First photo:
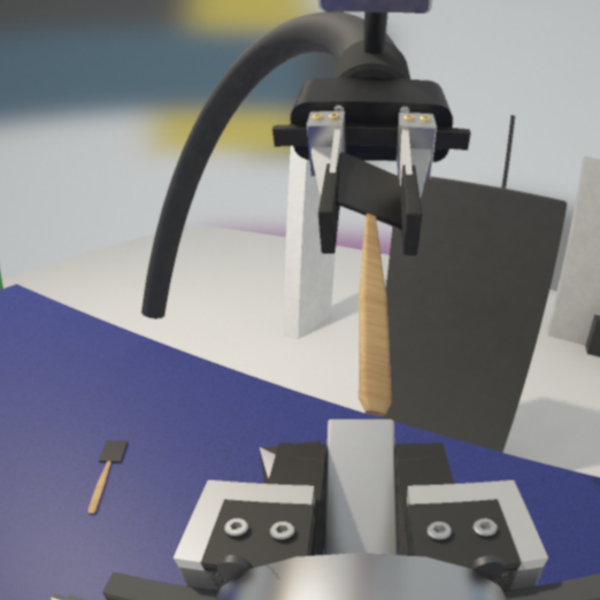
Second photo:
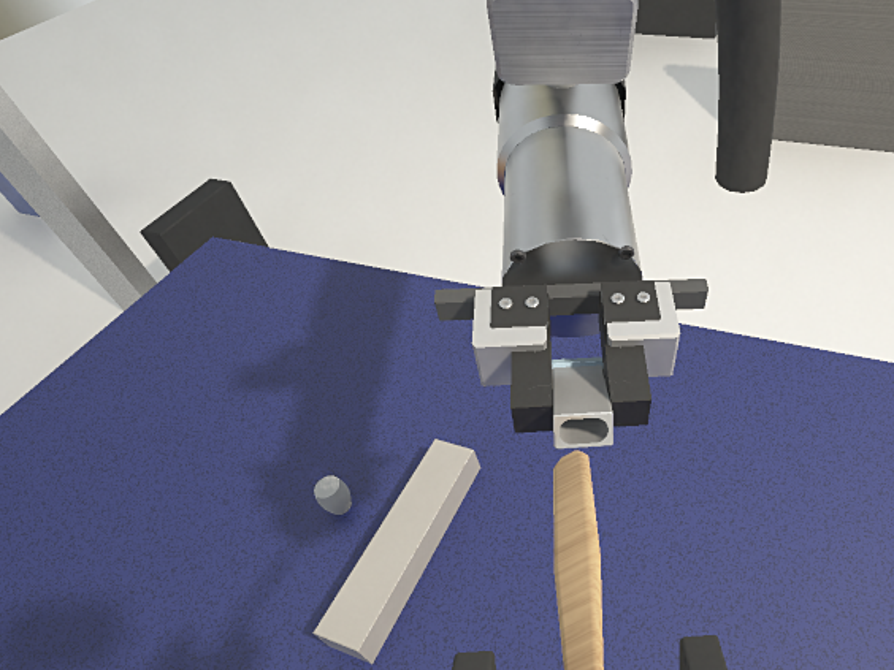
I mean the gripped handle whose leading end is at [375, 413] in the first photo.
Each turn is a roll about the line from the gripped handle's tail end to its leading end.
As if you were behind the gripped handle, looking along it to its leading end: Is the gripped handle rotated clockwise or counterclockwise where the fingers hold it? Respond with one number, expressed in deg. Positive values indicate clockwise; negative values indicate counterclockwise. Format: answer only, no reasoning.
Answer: -26
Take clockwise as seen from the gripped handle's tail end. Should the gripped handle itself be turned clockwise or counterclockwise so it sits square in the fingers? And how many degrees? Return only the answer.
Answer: 26 deg clockwise
